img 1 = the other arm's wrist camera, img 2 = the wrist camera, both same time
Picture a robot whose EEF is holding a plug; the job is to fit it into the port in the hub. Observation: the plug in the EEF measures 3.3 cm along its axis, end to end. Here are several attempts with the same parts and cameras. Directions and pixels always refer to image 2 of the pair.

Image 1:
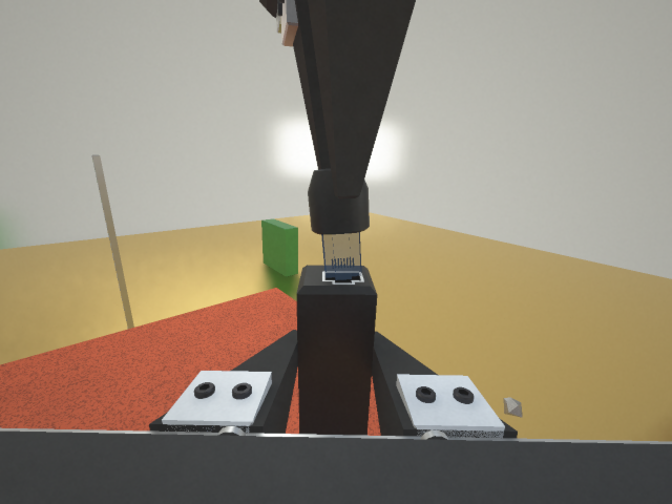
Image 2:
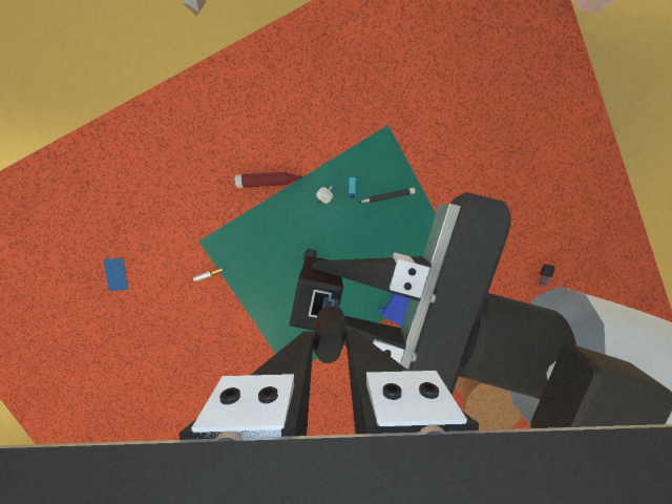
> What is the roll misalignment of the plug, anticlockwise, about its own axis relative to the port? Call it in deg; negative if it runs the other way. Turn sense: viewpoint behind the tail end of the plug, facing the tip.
-2
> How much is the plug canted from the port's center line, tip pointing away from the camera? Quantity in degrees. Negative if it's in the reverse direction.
-6
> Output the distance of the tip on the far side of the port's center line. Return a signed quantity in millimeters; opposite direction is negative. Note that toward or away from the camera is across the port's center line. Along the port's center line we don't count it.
0.8
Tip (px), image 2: (328, 308)
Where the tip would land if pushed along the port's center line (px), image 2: (328, 306)
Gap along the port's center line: 3.0 mm

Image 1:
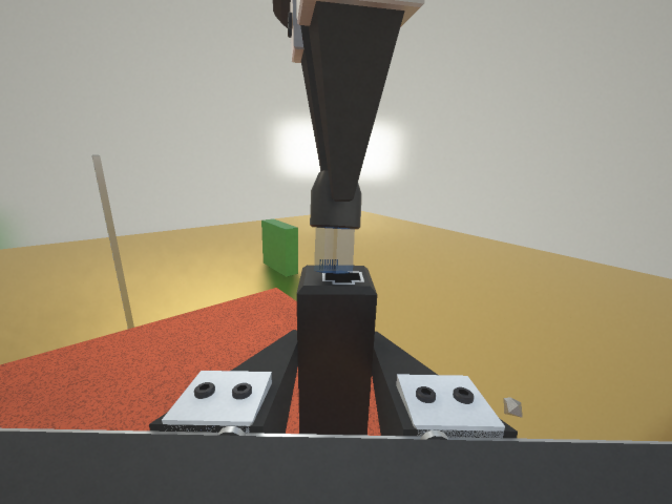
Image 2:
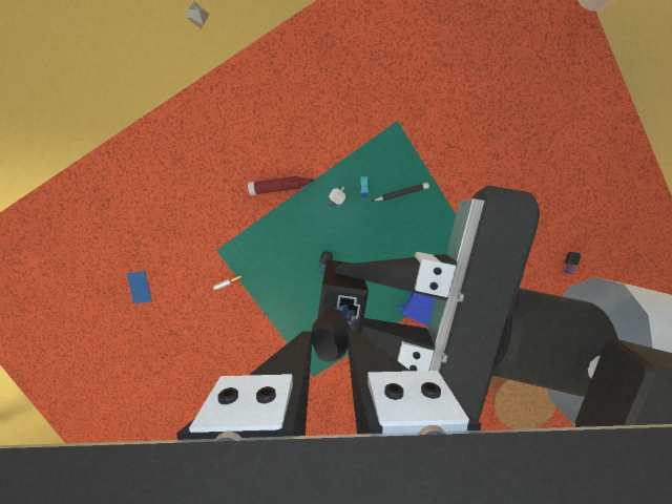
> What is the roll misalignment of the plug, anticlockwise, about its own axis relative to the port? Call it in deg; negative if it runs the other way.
30
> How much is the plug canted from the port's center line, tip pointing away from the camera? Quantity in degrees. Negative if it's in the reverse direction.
5
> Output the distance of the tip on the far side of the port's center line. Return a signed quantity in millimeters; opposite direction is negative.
3.1
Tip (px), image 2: (344, 317)
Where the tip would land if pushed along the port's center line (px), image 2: (344, 315)
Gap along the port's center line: 1.7 mm

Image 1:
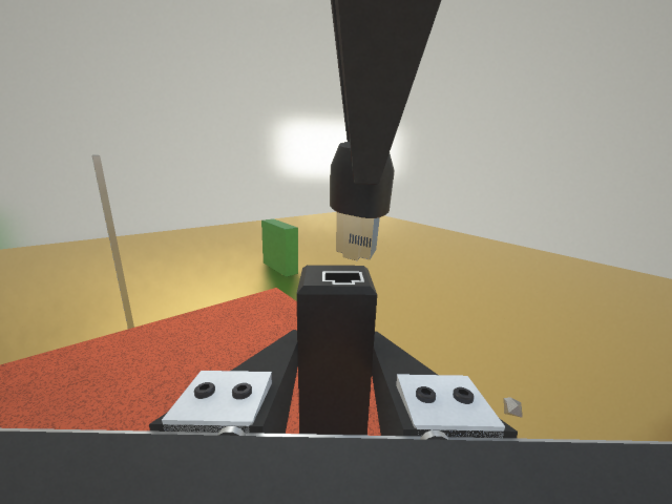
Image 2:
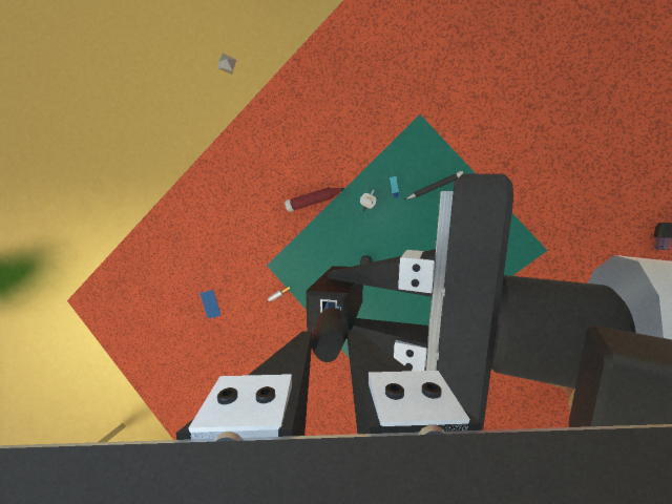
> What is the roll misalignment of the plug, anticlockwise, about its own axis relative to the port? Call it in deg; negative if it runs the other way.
-25
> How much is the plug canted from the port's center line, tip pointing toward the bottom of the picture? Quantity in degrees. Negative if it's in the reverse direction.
0
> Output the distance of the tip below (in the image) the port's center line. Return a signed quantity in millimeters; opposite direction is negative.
-4.0
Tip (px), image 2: (329, 312)
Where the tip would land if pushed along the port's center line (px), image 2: (333, 305)
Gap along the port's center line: 10.1 mm

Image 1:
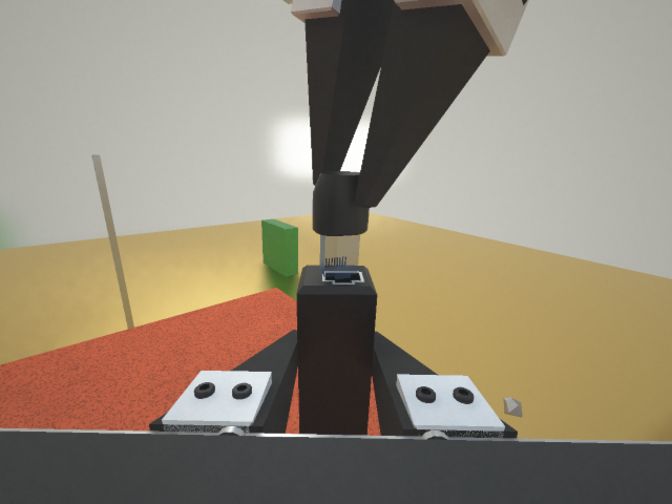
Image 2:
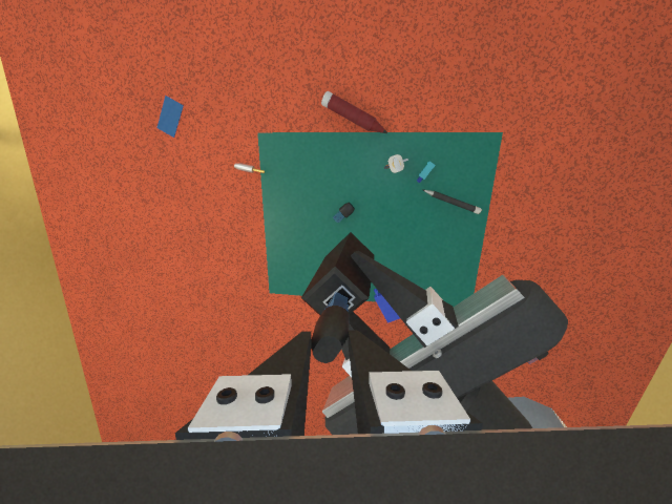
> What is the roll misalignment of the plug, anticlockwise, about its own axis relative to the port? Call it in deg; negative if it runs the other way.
15
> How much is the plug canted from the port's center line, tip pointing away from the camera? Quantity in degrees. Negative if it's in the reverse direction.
-1
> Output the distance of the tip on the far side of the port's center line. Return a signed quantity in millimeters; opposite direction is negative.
1.4
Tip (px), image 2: (336, 303)
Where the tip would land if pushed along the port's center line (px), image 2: (336, 301)
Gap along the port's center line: 1.7 mm
